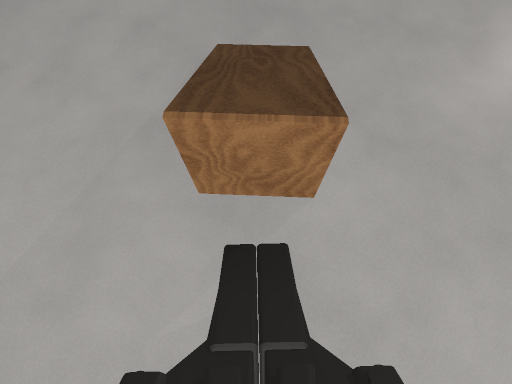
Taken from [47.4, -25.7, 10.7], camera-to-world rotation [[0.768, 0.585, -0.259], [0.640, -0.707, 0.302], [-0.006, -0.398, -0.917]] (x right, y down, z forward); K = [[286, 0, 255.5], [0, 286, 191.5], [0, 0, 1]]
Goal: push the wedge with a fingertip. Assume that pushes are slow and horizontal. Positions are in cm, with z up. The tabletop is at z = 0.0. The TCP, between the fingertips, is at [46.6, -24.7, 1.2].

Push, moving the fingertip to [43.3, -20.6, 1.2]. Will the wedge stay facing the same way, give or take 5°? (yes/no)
yes
